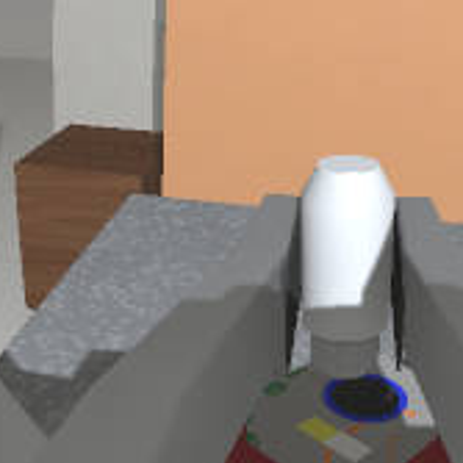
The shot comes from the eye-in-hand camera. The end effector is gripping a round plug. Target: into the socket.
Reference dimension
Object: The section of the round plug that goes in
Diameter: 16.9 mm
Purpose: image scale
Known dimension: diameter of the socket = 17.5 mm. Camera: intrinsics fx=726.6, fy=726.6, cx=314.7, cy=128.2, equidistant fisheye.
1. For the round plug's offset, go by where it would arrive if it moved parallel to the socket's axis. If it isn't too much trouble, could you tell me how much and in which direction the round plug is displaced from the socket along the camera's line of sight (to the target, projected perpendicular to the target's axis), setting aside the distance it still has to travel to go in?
3 mm toward the camera
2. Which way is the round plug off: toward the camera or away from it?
Toward the camera, 3 mm.
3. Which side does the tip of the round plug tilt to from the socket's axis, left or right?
Right
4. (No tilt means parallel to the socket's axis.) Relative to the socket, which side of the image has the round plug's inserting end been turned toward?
Right
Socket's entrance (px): (365, 396)
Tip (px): (344, 366)
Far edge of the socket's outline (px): (367, 377)
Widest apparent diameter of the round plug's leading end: 48 px
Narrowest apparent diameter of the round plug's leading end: 26 px
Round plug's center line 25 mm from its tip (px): (346, 278)
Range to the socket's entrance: 19.1 cm
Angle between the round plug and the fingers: 90.0°
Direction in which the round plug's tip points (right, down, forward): [0.00, 0.97, 0.26]
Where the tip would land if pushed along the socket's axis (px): (340, 400)
